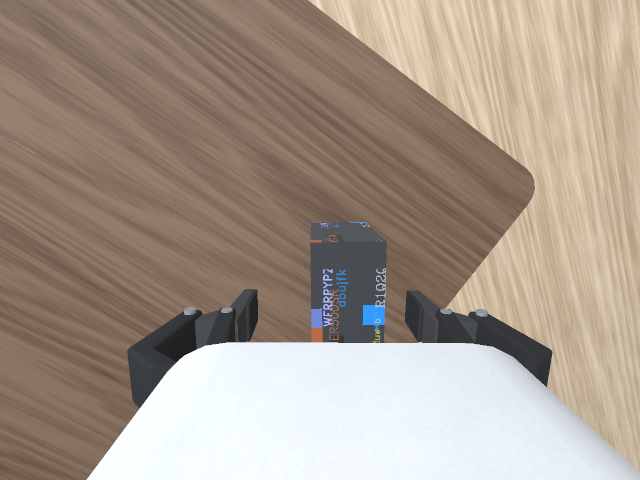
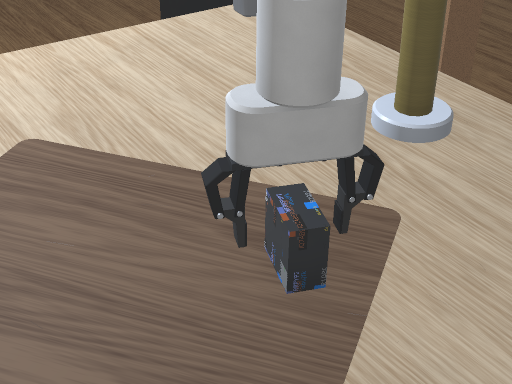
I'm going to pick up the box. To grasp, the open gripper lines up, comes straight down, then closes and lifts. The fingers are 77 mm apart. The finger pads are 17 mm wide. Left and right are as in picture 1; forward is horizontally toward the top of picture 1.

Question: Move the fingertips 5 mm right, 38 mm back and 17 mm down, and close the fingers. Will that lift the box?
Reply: No
